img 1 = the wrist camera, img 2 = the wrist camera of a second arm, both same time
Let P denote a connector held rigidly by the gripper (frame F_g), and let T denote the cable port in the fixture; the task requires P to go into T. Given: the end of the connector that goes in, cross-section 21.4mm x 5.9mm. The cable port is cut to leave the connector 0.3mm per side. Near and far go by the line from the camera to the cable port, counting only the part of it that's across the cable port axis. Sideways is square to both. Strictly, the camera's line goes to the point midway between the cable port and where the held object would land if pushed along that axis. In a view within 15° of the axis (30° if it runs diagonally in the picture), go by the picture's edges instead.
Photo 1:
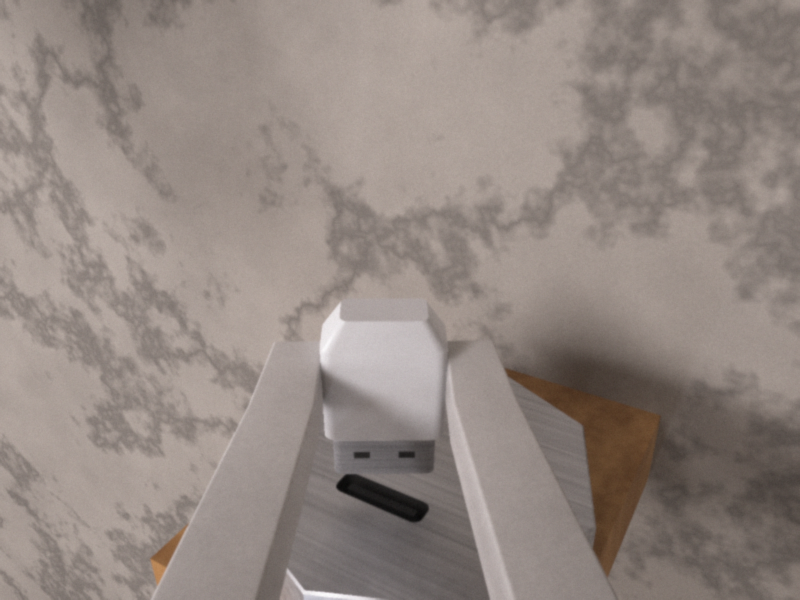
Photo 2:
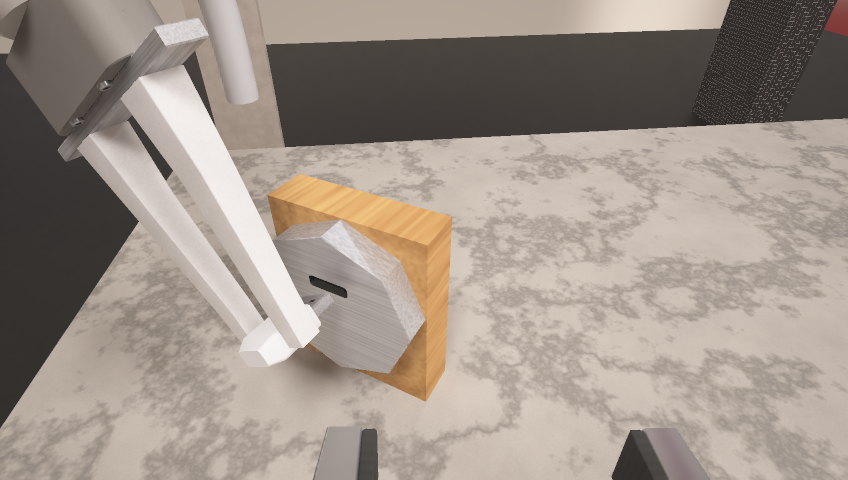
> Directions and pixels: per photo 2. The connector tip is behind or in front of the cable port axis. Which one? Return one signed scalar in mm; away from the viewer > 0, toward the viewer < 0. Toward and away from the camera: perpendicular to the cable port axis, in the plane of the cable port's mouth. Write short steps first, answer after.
Photo 2: tip at [317, 299], cable port at [328, 286]
Photo 1: tip at [384, 464], cable port at [381, 496]
Let g be the gap along the axis, d the offset away from photo 2's camera, and s the offset downward in photo 2
s ≈ 0.9 mm
In photo 2 it looks 7.4 mm out along the axis: 0.83 g + 0.55 d = 7.4
In photo 1 it looks 0.8 mm across the axis (right is positive): 0.94 d - 0.33 s = 0.8
Solving: g = 8.1 mm, d = 1.2 mm
Answer: 1.2
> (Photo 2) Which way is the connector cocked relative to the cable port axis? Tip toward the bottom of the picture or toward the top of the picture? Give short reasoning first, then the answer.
Tip at [317, 299]
30 mm back along its center line: [270, 342]
If it were straight, that would be at [272, 344]
The difference has a component of 2.3 px toward the top of the picture
At about 2.41 px/mm, that's 2.3 / 2.41 = 1.0 mm
Its back end leans asin(1.0 / 30) = 2° that way, so its tip points toward the bottom of the picture
Answer: down
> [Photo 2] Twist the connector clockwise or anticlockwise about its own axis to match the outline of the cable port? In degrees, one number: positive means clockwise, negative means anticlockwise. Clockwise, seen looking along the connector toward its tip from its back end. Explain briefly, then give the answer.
Across its tip, its midline runs from [314, 294] to [321, 304]
Matched to the cable port, that would run from [316, 294] to [318, 304]
So it's rolled about 31° anticlockwise
Answer: 31
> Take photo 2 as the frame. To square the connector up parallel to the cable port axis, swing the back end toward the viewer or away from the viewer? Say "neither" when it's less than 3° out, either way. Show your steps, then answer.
If it were straight, the connector would be seen about 58° from end-on
It's seen about 59° from end-on
Its back end leans 59 - 58 = 1° away from the viewer, so its tip points toward the viewer
Answer: neither
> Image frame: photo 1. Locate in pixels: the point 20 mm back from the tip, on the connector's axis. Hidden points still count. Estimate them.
[384, 392]
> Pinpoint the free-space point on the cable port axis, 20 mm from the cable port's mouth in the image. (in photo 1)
[379, 426]
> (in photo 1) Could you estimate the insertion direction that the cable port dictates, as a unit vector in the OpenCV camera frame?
[0.01, 0.87, 0.50]
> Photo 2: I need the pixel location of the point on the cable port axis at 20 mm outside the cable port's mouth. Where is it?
[300, 313]
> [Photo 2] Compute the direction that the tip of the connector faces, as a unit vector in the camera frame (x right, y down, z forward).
[0.50, -0.50, 0.70]
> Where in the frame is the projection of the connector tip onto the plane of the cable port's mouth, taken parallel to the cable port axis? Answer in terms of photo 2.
[328, 289]
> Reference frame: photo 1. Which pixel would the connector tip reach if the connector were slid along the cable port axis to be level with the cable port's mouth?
[385, 492]
